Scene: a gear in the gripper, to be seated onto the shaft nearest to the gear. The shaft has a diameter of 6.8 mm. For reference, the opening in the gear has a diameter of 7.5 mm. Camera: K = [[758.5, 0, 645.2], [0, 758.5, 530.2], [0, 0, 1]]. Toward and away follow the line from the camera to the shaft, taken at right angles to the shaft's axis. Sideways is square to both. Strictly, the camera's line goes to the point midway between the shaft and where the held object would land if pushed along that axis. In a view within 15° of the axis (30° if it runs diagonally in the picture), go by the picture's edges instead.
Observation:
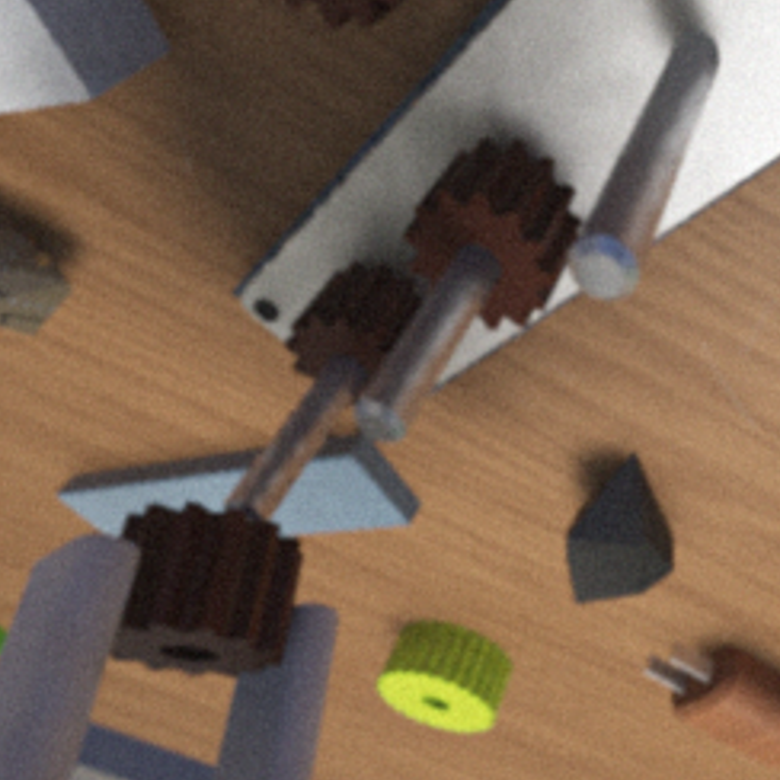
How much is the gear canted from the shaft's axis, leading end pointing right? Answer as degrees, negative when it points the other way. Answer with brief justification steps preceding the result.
Leading end at [218, 539]
10 mm back along its center line: [202, 602]
If it were straight, that would be at [179, 594]
The difference has a component of 24.0 px right
At about 7.82 px/mm, that's 24.0 / 7.82 = 3.1 mm
Its back end leans asin(3.1 / 10) = 18° that way, so its leading end points left
Answer: -18
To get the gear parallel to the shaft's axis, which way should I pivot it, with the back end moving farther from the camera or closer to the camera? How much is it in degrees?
1° closer
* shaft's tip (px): [240, 520]
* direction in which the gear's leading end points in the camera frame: [-0.02, -0.89, 0.45]
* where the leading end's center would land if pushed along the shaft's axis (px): [237, 513]
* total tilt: 18°
